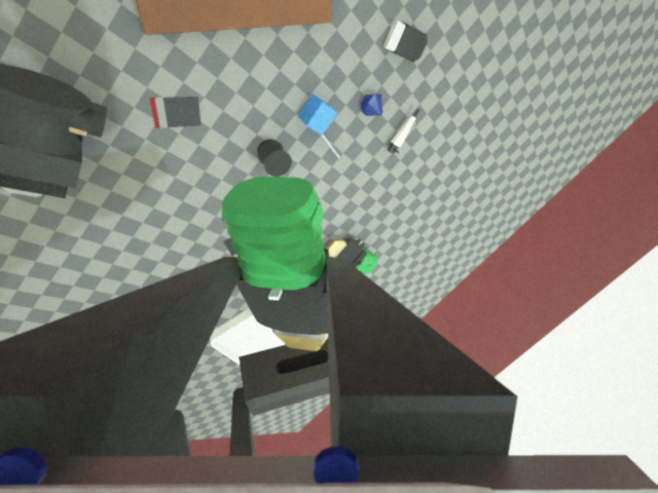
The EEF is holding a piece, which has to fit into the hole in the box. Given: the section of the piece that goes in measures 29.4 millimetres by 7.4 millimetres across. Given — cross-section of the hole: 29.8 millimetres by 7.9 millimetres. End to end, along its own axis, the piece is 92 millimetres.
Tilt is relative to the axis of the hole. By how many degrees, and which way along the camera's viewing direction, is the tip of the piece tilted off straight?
13° toward the camera
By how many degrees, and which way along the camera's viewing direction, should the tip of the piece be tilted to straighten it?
13° away from the camera
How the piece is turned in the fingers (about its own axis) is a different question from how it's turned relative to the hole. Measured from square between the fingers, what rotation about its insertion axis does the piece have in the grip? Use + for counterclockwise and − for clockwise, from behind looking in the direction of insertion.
-13°
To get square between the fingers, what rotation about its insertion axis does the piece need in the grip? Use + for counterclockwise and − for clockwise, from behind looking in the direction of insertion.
13°
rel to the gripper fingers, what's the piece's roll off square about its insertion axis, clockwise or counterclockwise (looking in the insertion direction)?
clockwise
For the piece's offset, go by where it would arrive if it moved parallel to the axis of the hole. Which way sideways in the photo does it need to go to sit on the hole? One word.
left
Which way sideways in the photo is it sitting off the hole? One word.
right
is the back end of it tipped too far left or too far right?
left
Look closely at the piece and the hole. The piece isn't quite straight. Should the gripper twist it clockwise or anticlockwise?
anticlockwise
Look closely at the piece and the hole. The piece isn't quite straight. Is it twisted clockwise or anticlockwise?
clockwise
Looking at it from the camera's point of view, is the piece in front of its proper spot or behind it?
behind
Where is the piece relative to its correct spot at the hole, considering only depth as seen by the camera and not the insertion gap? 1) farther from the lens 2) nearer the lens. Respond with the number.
1
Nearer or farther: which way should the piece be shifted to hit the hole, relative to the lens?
Nearer
